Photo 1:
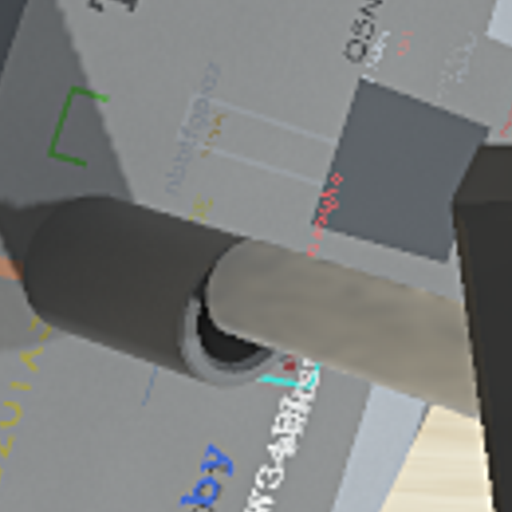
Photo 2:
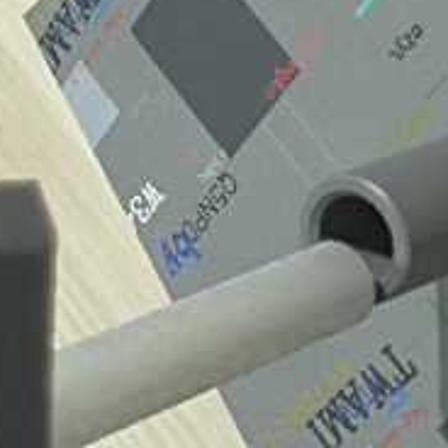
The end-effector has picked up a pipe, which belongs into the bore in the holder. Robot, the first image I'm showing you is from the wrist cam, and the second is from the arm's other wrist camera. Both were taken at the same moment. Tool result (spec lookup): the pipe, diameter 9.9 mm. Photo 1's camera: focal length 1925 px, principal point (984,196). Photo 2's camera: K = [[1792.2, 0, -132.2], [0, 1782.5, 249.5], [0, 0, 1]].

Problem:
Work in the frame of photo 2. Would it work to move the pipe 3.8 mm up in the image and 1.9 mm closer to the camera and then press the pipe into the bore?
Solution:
Yes. It's already straight, so go ahead.
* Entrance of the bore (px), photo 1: (245,316)
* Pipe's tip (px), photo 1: (248,287)
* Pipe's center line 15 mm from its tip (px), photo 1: (351,321)
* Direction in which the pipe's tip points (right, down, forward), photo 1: [-0.85, -0.20, 0.49]
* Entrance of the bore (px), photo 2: (350,241)
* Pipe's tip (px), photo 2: (338,283)
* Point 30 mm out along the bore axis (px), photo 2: (160,315)
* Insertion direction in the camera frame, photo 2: [0.80, -0.26, 0.55]
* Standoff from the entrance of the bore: 2.4 mm
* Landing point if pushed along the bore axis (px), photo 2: (352,278)
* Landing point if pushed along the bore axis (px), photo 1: (232,282)

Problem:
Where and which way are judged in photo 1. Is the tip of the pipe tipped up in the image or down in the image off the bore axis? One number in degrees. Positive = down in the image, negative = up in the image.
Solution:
0

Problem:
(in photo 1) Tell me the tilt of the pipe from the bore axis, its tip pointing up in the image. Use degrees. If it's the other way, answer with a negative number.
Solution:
0
